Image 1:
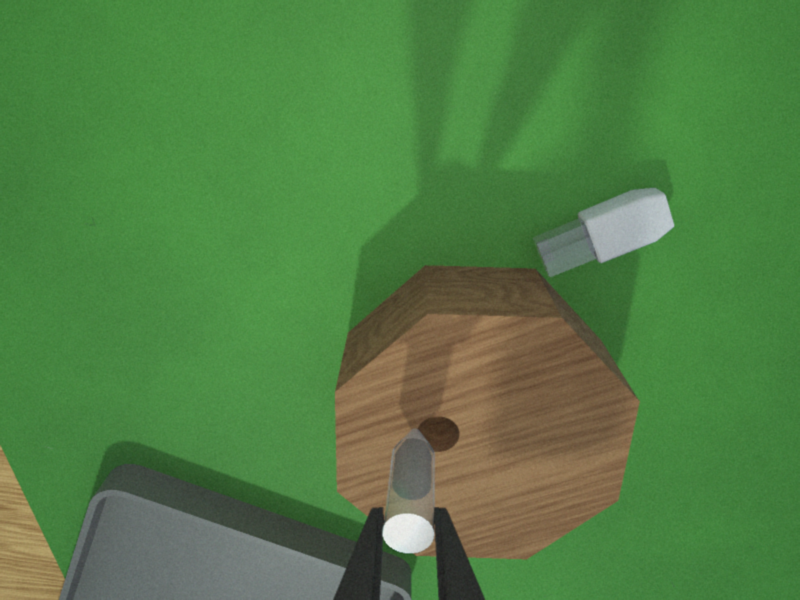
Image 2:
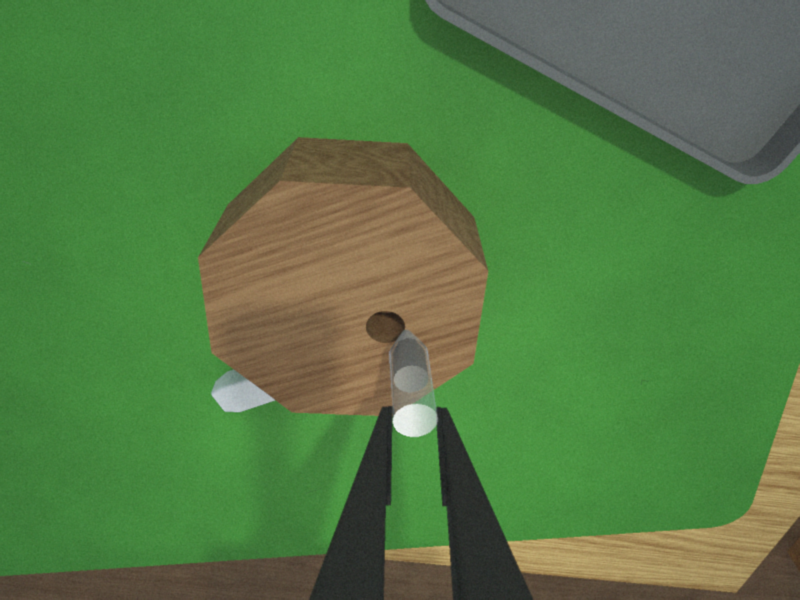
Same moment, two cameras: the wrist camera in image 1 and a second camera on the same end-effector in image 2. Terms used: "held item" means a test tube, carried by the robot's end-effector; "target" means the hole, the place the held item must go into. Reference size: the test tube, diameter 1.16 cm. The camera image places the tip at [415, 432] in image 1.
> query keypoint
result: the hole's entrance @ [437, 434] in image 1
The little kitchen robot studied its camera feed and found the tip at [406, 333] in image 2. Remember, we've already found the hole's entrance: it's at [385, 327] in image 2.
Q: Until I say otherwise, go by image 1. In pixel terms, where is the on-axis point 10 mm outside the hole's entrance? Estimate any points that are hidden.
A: [439, 456]
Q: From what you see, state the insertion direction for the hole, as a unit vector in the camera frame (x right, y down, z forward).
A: [0.02, -0.40, 0.92]
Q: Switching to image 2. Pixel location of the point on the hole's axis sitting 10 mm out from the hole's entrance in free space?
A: [385, 346]
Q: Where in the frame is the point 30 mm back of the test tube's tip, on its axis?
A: [413, 399]
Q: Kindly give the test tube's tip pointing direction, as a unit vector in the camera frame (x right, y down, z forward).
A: [-0.05, -0.55, 0.84]
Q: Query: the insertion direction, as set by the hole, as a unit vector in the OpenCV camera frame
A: [-0.01, -0.55, 0.84]
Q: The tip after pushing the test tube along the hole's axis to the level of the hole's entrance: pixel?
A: [406, 331]
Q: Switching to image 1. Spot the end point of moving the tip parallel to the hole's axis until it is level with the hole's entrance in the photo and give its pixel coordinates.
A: [414, 430]
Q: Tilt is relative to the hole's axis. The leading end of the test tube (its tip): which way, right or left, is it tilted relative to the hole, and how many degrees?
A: Right, 3°
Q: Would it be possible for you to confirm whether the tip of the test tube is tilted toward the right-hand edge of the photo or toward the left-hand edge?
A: It is tilted toward the right-hand edge.
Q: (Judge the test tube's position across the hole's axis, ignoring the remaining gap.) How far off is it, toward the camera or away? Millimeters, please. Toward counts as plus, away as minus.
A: +1.7 mm
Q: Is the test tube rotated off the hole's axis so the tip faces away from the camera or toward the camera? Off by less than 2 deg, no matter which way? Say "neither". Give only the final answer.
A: neither
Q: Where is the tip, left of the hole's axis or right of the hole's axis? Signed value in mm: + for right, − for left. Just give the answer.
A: -6.5
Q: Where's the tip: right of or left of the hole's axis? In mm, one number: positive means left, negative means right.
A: 6.5
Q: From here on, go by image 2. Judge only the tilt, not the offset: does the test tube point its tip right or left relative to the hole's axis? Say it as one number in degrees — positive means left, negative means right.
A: 3
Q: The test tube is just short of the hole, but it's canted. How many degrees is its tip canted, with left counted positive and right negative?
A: +3°
